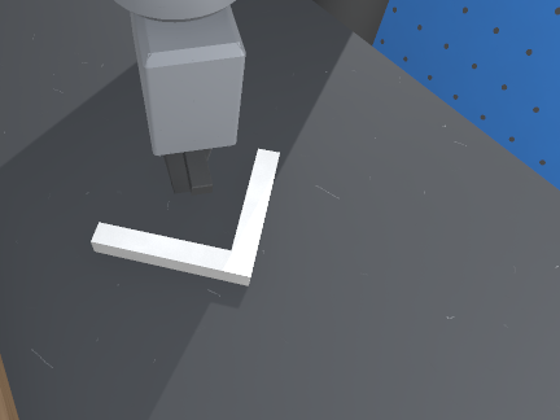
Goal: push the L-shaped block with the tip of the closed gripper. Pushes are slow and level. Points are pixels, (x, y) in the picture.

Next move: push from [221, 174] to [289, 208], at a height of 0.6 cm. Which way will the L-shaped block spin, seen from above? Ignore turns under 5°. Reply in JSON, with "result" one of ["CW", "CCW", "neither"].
{"result": "CW"}

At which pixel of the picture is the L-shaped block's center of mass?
[211, 230]

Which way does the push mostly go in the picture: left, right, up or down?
right
